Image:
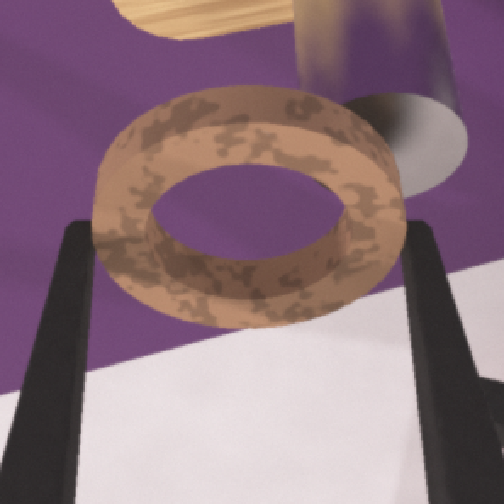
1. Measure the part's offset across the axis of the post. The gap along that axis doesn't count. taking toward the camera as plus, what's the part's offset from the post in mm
-2 mm

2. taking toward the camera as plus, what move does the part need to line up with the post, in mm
+2 mm

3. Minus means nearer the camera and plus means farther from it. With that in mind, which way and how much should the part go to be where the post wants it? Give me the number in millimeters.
-2 mm

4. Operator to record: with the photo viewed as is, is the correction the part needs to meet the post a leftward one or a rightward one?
Rightward

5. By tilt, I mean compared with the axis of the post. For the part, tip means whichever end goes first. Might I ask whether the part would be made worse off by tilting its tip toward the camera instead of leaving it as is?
No

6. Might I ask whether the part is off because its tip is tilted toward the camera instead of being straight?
No

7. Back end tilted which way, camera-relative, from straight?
Toward the camera.
